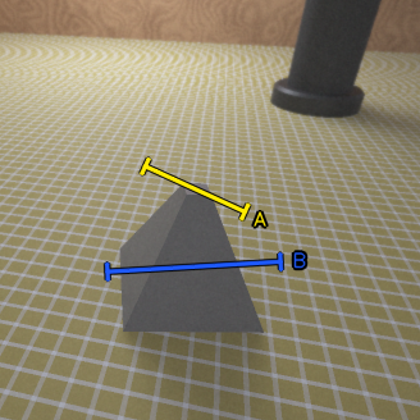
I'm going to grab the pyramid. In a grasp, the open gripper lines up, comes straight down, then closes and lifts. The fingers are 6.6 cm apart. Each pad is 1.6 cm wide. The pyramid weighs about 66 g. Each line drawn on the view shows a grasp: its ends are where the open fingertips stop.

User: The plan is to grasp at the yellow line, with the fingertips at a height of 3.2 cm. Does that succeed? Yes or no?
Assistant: No
